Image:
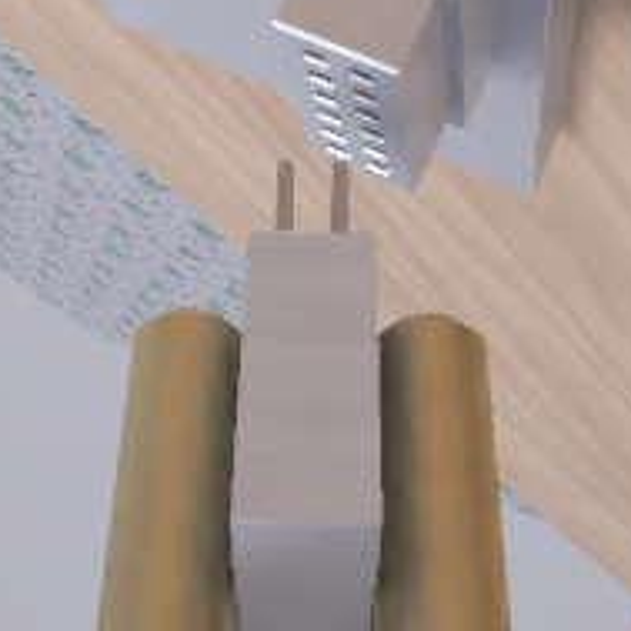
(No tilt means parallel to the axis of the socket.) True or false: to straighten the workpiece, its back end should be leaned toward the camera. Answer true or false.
false
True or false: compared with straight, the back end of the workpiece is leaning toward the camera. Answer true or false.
true
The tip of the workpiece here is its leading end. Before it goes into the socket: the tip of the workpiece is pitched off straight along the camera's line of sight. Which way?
Away from the lens
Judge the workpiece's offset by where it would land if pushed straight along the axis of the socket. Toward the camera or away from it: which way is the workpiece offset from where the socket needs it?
Toward
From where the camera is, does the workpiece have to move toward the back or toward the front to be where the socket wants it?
back
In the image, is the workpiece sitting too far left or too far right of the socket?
Right
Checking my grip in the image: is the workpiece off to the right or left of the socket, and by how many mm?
Right, 2.6 mm
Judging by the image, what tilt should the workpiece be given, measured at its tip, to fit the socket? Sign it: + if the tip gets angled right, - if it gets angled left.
20°
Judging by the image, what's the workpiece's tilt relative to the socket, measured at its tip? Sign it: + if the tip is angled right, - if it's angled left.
-20°
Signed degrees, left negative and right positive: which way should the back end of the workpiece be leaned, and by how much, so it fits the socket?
-20°
